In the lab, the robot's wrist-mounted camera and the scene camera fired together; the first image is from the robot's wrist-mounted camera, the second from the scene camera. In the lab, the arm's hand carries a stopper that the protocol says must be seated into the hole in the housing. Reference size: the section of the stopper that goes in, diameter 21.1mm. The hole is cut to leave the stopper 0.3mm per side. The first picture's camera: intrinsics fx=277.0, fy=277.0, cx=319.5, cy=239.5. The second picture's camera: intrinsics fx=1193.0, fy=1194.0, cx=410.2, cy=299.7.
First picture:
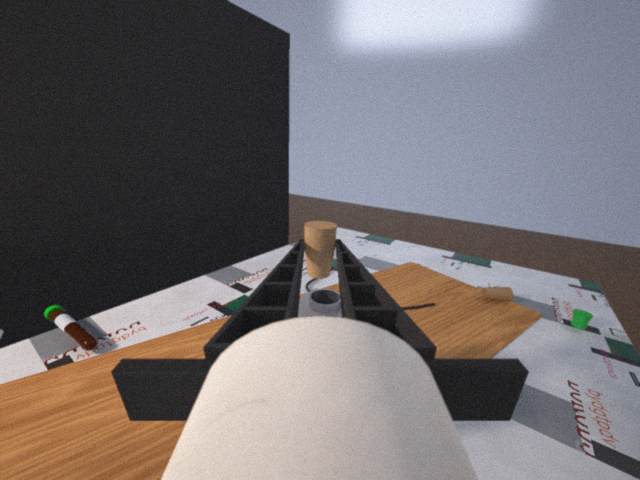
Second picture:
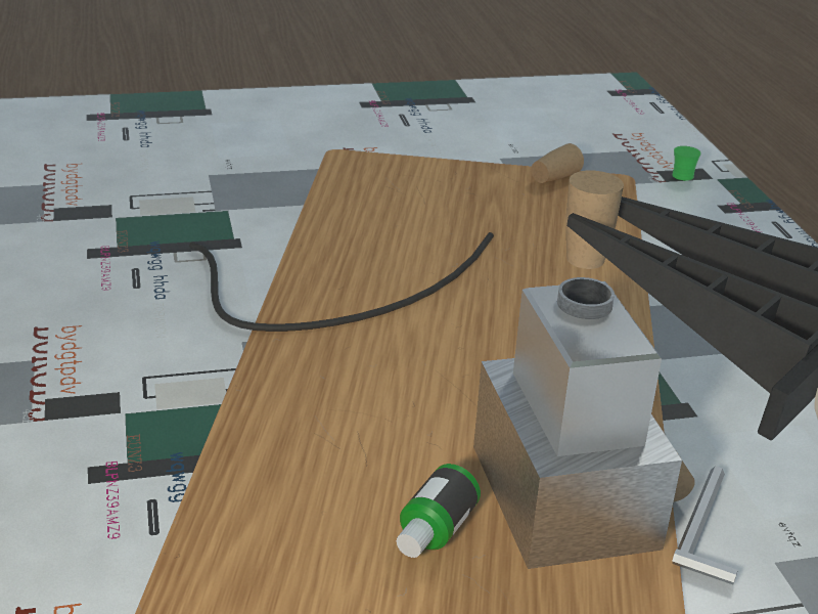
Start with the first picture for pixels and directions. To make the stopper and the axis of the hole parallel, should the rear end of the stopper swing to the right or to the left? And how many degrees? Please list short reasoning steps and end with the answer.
Bottom at [318, 273]
30 mm back along its center line: [320, 234]
If it were straight, that would be at [320, 234]
The difference has a component of 0.0 px to the left
At about 1.45 px/mm, that's 0.0 / 1.45 = 0.0 mm
Its rear end leans asin(0.0 / 30) = 0° that way
Final answer: 0°
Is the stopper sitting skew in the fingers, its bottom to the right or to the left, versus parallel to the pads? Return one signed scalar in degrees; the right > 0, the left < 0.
-2
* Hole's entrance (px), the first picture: [325, 296]
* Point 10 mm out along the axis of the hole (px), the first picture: [326, 284]
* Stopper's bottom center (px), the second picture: [585, 259]
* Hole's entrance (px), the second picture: [586, 291]
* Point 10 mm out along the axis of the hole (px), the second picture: [589, 271]
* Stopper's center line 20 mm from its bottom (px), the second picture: [591, 218]
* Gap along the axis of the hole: 18.7 mm
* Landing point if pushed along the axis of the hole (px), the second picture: [580, 296]
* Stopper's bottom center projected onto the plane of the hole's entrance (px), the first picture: [317, 296]
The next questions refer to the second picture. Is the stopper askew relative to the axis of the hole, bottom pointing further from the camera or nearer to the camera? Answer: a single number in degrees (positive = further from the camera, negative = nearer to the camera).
0
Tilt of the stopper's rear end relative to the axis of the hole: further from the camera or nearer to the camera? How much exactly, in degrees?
0°
